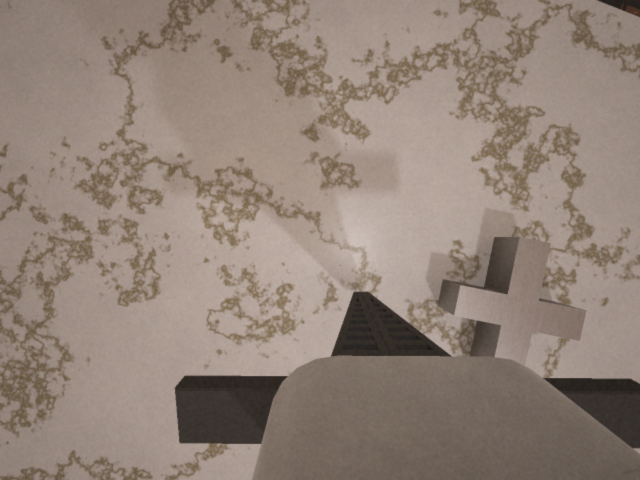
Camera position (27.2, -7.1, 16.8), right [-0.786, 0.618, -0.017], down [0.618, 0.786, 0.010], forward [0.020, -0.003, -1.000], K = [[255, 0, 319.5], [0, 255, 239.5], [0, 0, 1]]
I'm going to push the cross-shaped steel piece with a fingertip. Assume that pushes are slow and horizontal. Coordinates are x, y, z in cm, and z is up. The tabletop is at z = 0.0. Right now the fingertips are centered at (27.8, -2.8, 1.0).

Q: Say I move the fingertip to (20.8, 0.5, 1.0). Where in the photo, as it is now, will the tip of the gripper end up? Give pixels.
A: (484, 270)

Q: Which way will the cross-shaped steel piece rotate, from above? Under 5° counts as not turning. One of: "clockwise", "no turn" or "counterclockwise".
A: clockwise
